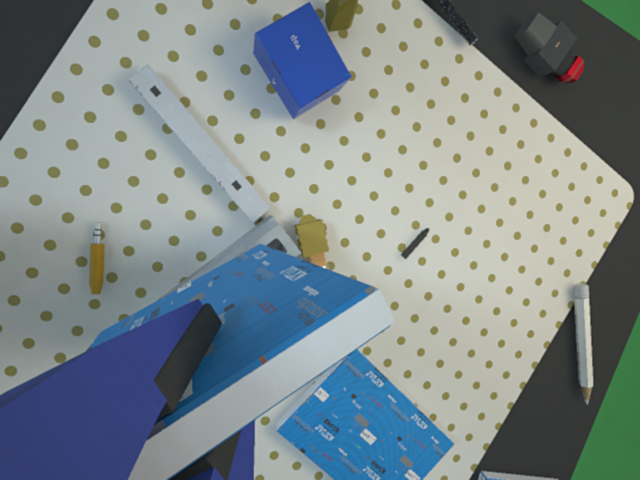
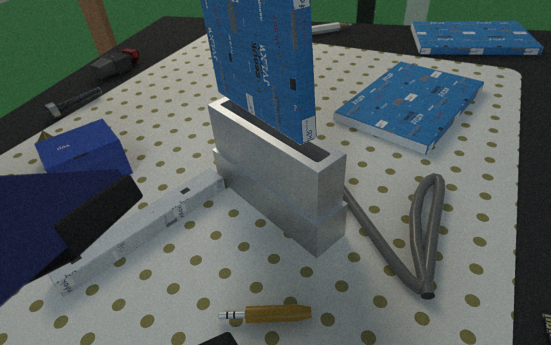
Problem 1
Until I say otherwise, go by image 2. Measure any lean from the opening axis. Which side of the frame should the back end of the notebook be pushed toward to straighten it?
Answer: Right

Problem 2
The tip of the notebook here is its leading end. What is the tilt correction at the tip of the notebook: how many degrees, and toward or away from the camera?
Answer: 7.1° away from the camera

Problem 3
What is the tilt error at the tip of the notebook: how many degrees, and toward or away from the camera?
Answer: 7.1° toward the camera

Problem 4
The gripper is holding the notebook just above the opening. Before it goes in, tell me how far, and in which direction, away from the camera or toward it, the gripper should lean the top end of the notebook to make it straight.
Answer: 7.1 degrees, toward the camera

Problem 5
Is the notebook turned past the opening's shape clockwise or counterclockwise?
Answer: clockwise

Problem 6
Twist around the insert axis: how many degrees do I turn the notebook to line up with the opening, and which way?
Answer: 9.5°, counterclockwise

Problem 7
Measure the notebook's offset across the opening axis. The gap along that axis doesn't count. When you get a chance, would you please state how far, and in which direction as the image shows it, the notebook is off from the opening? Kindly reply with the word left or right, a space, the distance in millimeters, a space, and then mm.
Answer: left 4.1 mm

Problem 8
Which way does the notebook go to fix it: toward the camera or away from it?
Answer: Away from the camera, 13.2 mm.

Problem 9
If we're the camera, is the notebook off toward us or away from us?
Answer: toward us

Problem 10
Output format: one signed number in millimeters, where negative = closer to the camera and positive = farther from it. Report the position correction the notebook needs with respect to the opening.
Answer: 13.2
